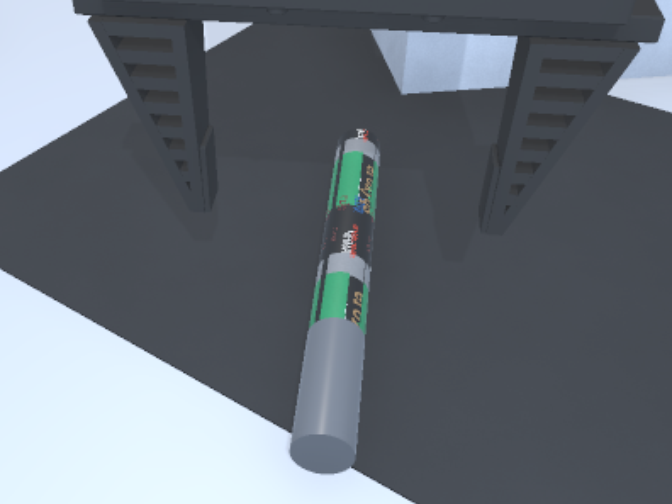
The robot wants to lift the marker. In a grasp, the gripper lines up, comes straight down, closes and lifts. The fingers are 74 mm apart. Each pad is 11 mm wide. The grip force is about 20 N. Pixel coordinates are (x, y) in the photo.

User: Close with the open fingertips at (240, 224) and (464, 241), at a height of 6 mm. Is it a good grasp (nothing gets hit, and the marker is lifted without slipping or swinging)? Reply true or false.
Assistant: true
